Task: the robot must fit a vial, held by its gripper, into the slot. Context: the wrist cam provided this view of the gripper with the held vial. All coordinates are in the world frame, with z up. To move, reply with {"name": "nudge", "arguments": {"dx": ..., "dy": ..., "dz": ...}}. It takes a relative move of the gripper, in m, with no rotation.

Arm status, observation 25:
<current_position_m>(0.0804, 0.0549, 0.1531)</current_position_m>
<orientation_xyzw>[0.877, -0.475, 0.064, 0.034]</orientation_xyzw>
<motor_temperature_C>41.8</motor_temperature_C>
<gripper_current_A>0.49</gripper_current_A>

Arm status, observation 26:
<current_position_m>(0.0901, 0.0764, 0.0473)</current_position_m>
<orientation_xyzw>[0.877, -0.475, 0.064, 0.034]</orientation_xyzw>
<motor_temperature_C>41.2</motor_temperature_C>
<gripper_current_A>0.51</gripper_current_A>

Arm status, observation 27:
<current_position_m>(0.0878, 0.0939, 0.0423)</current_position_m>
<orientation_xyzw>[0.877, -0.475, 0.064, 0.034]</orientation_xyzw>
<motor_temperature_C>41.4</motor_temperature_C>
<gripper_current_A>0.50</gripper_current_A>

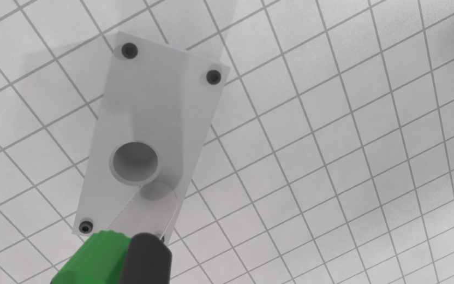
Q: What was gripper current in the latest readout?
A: 0.50 A

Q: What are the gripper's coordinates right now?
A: (0.0878, 0.0939, 0.0423)

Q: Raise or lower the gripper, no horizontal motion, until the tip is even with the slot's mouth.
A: {"name": "nudge", "arguments": {"dx": 0.0000, "dy": 0.0000, "dz": -0.0040}}

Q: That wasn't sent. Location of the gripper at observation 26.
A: (0.0901, 0.0764, 0.0473)
